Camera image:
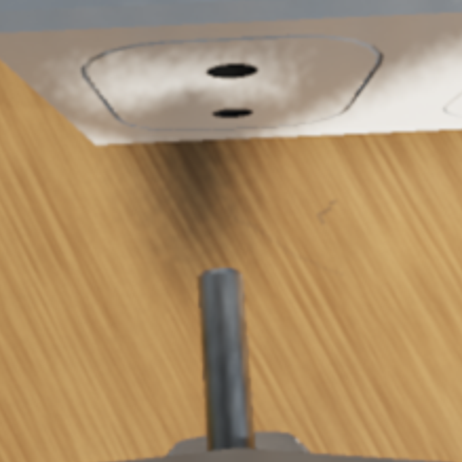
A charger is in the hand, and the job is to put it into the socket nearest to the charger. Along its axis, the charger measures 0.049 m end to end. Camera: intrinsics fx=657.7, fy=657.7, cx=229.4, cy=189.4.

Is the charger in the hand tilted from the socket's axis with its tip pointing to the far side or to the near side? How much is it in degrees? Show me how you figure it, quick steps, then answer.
Tip at [222, 281]
10 mm back along its center line: [228, 375]
If it were straight, that would be at [226, 374]
The difference has a component of 2.0 px to the near side
At about 1.5 px/mm, that's 2.0 / 1.5 = 1.3 mm
Its back end leans asin(1.3 / 10) = 7° that way, so its tip points to the far side
Final answer: Far side, 7°
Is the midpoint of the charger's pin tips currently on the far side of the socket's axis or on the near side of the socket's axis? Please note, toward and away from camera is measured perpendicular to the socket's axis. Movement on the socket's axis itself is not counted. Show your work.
Tip at [222, 281], socket at [232, 94]
Gap along the axis ≈ 22.2 mm
Pushed straight in, it lands at [213, 86]
Its miss has a component of 9.6 px to the near side
Scale that way ≈ 2.29 px/mm
Offset = 9.6 / 2.29 = 4.2 mm
Final answer: Near side
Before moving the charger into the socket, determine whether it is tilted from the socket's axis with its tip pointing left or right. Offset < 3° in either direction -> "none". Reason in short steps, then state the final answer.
Tip at [222, 281]
10 mm back along its center line: [228, 375]
If it were straight, that would be at [226, 374]
The difference has a component of 2.5 px right
At about 9.3 px/mm, that's 2.5 / 9.3 = 0.3 mm
Its back end leans asin(0.3 / 10) = 2° that way, so its tip points left
Final answer: none
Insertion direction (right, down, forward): [-0.04, -0.99, 0.12]
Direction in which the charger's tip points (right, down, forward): [-0.07, -0.97, 0.25]
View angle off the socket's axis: 75°
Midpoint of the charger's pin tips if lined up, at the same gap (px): [240, 280]
